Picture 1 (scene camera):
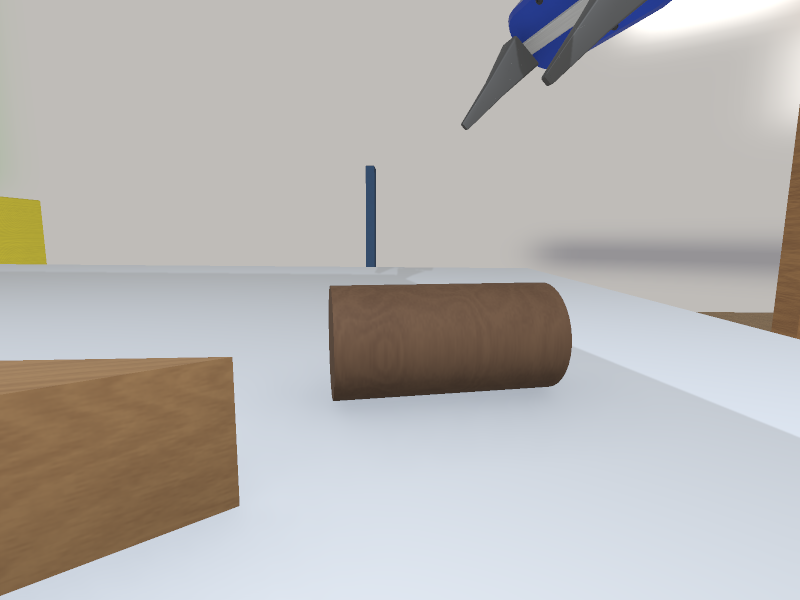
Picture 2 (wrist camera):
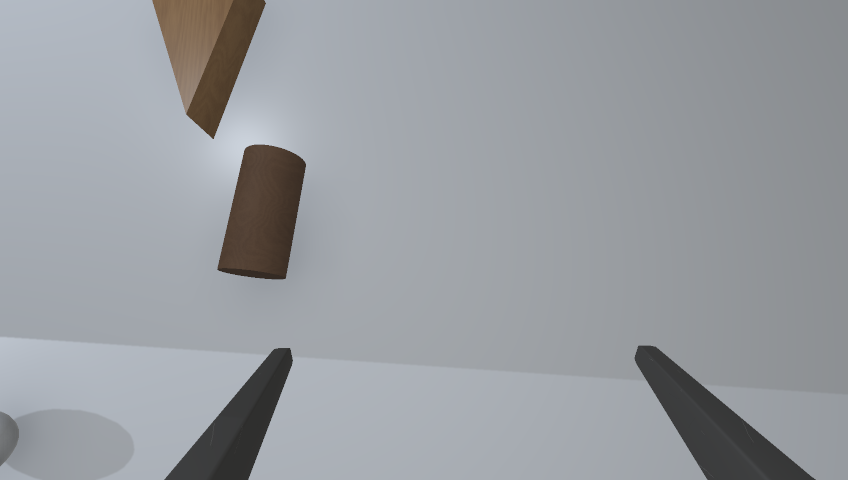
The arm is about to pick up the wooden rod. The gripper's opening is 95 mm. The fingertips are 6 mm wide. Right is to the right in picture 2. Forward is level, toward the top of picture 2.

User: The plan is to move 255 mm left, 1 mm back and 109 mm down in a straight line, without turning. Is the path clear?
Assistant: Yes
